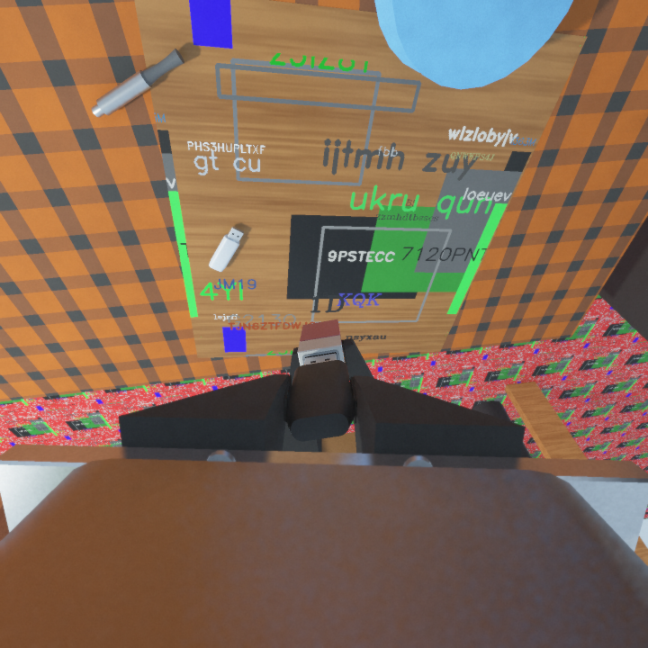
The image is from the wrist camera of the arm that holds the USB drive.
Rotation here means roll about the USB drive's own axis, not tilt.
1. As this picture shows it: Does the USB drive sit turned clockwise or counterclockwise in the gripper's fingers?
Counterclockwise
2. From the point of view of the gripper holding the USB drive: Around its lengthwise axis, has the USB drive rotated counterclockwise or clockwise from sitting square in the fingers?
Counterclockwise
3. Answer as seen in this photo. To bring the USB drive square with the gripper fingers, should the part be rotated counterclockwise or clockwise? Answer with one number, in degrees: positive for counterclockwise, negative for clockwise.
-11
